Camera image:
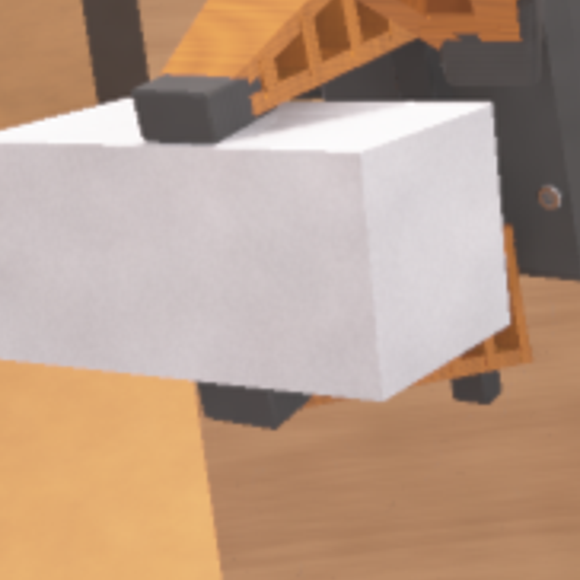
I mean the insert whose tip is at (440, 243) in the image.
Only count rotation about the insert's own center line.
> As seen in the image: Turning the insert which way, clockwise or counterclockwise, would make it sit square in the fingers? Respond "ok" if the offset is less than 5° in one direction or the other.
Counterclockwise
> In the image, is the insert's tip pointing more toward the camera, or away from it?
Toward
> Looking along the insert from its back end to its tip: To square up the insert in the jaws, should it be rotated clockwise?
Yes
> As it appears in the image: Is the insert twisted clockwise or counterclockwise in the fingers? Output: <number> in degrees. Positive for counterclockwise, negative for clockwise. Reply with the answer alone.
-11
